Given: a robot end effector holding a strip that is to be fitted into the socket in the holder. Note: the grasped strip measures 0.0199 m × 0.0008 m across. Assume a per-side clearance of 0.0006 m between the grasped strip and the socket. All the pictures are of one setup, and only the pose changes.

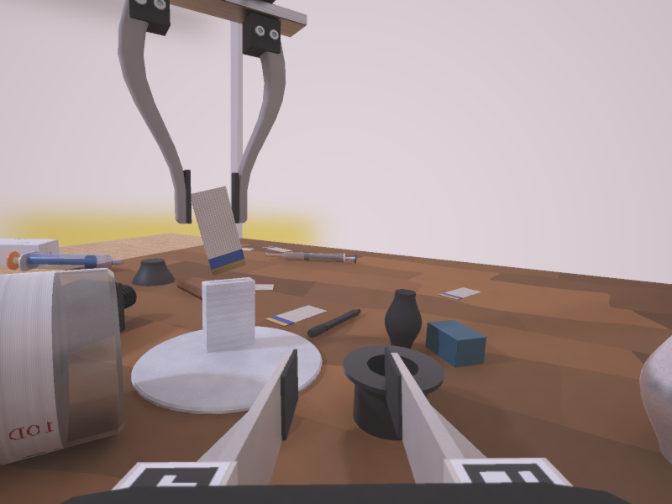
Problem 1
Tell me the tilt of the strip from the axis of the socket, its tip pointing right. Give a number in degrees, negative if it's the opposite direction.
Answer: 14

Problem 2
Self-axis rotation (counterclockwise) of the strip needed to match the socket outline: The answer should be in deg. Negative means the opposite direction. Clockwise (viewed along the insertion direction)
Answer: 0

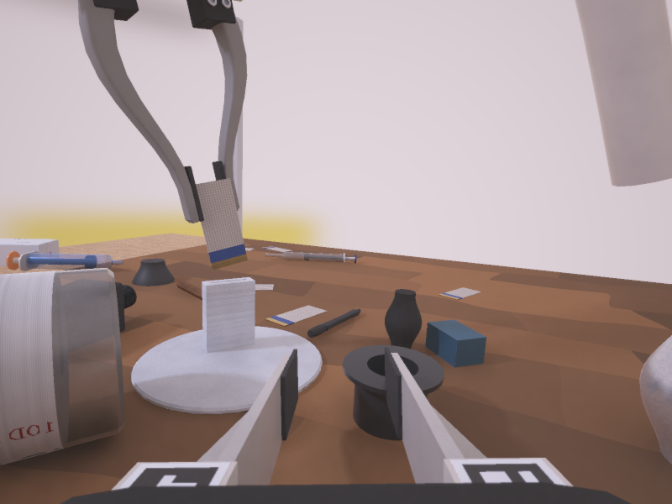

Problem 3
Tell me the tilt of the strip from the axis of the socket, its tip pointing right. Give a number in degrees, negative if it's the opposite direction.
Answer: 12

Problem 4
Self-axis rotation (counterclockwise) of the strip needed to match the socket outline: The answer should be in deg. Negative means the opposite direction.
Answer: 3

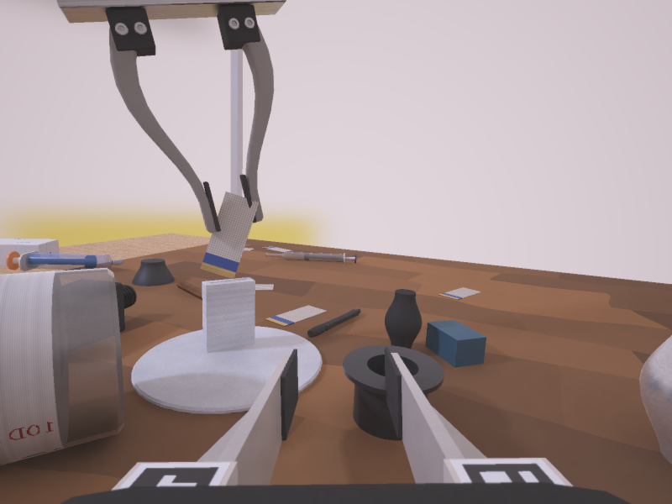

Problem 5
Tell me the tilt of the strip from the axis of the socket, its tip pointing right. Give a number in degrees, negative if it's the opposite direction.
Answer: -18

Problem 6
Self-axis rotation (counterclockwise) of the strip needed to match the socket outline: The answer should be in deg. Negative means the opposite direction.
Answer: 30

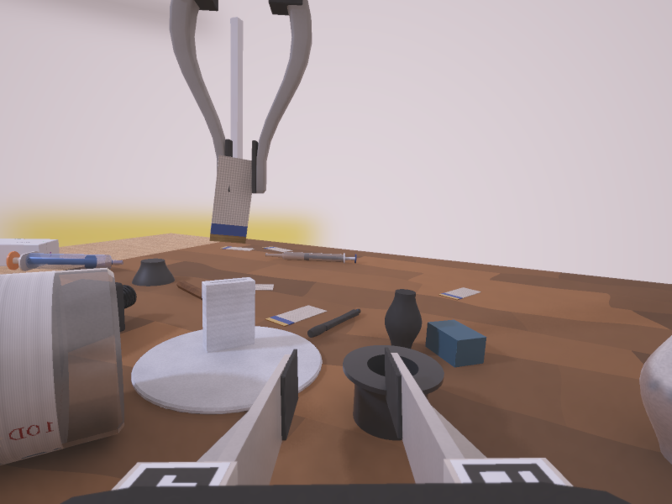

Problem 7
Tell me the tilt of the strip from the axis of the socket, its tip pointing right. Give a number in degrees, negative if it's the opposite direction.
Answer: -7

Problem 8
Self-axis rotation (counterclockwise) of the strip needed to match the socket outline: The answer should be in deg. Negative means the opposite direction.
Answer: 7

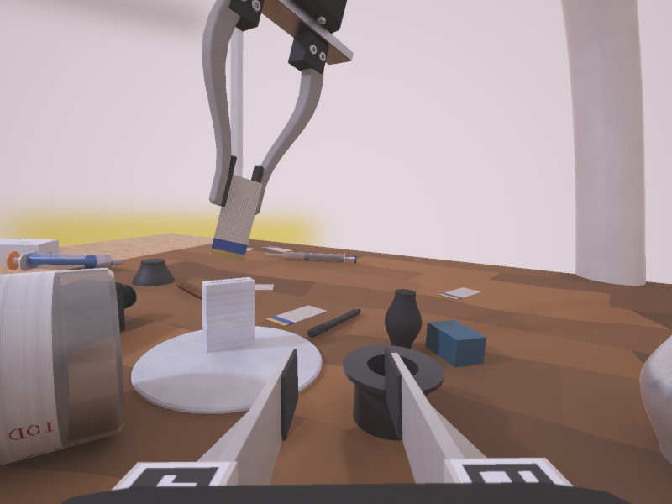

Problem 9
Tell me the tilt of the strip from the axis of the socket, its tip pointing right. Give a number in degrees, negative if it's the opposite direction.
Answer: -13

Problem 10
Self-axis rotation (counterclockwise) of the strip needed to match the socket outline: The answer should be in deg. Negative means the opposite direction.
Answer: 1

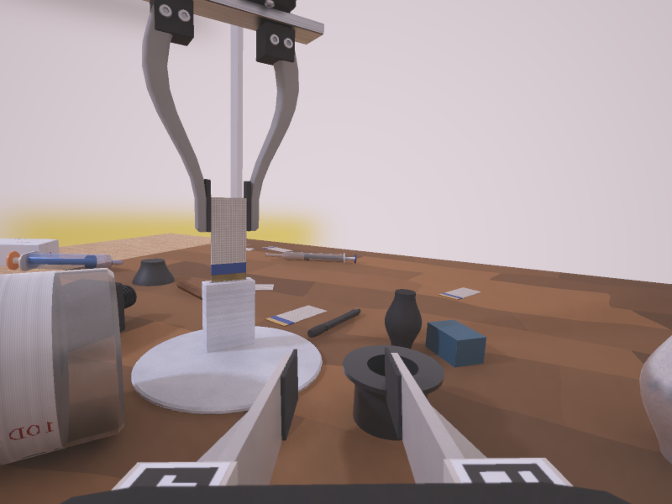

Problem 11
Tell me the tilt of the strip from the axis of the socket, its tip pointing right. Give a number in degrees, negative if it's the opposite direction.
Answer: 0

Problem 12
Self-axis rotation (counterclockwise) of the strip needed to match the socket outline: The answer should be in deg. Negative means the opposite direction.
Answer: 0

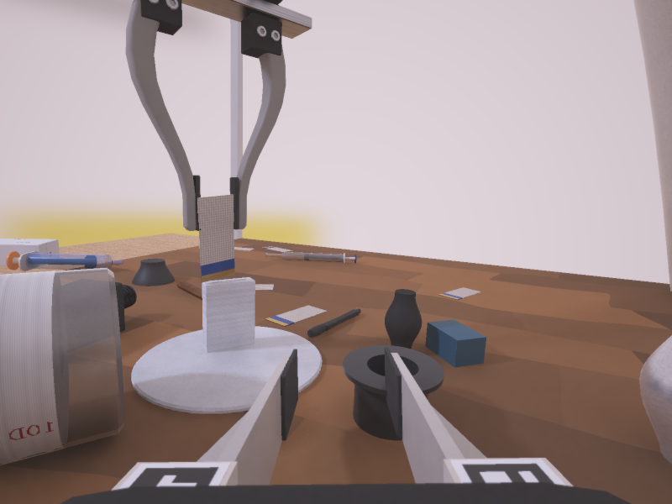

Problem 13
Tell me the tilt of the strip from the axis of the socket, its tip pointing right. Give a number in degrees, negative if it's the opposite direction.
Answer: 1

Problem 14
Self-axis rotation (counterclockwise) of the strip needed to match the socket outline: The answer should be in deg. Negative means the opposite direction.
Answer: -12

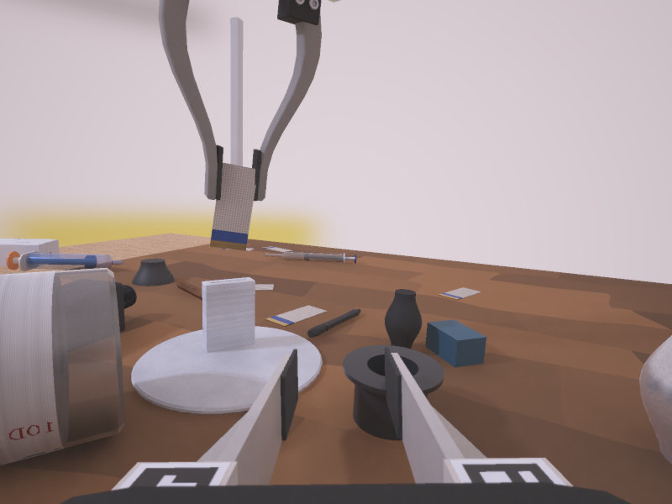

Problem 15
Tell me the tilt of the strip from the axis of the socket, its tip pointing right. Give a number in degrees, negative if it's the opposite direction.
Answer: -8

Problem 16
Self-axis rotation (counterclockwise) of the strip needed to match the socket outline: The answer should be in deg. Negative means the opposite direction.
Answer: 13
